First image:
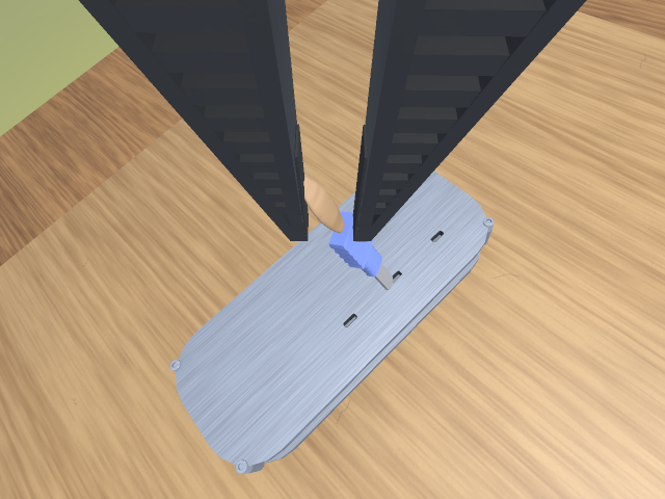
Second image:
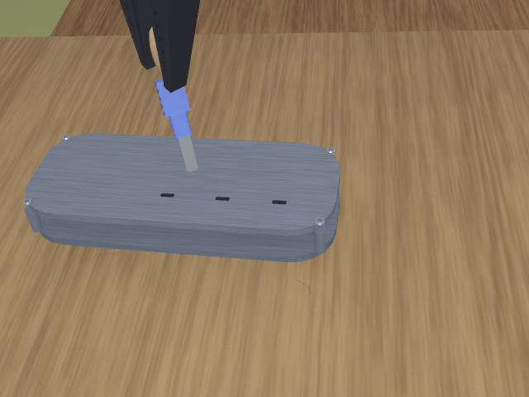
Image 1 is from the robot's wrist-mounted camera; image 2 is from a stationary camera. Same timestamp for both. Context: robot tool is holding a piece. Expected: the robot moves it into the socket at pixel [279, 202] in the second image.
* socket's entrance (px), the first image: (437, 236)
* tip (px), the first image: (390, 284)
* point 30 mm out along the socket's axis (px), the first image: (443, 196)
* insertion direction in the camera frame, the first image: [0.17, 0.44, 0.88]
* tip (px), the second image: (192, 170)
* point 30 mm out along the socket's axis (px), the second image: (275, 146)
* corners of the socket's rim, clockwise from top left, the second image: (272, 200), (286, 201), (285, 204), (272, 203)
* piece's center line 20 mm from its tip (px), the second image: (180, 125)
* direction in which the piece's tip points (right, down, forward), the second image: [0.20, 0.87, 0.45]
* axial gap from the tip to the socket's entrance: 20.9 mm
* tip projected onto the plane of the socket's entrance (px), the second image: (199, 208)
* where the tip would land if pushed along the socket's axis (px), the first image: (392, 303)
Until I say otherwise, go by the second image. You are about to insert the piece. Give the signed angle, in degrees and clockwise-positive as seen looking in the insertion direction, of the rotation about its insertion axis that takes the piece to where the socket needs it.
+27.4°
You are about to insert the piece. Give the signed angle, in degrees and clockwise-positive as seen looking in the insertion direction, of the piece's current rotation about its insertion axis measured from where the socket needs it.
-27.4°
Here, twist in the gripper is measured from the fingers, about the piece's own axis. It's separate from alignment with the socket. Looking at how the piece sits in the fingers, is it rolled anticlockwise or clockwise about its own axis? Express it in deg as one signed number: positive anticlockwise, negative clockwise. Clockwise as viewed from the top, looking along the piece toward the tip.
-21.4
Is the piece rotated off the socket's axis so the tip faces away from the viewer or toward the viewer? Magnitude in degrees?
15.1 degrees toward
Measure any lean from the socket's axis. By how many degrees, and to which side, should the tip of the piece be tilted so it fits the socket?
5.6° to the left
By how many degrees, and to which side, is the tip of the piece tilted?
5.6° to the right
